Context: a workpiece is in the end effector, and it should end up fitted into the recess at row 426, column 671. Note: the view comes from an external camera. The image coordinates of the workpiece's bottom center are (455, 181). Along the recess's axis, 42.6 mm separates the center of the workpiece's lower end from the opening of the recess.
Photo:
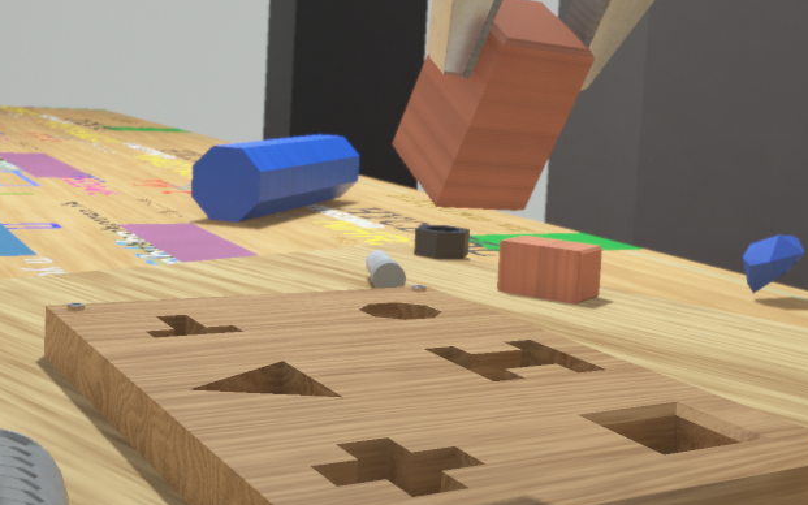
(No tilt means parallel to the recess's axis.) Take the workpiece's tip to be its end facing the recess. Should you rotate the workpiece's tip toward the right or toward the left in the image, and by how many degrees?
Toward the right, 20°
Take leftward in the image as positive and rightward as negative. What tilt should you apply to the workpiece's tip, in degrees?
-20°
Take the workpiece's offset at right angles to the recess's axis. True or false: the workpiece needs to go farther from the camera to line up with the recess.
True
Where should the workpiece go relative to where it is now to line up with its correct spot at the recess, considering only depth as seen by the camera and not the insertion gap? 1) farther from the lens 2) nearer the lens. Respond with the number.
1
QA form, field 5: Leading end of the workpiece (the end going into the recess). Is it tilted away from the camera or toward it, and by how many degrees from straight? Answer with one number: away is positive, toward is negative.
21°
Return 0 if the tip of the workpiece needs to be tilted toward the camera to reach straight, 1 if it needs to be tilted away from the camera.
0
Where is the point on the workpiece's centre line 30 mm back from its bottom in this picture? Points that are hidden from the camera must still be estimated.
(525, 19)
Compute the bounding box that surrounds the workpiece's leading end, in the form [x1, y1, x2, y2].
[397, 152, 515, 210]
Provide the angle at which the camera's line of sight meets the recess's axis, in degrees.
74°
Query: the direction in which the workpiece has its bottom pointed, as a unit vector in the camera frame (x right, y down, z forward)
[-0.36, 0.82, 0.43]
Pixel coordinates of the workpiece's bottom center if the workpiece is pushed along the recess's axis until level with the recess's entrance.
(440, 438)
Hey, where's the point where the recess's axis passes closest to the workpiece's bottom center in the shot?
(689, 187)
